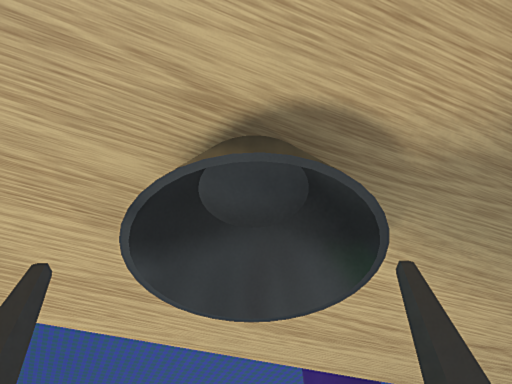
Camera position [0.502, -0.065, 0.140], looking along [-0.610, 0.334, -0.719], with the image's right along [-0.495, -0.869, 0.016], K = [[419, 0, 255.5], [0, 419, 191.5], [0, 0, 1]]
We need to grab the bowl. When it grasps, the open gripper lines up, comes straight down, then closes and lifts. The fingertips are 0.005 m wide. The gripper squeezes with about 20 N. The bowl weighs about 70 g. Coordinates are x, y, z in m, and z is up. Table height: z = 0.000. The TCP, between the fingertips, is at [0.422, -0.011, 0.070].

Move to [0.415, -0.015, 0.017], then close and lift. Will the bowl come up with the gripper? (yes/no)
no
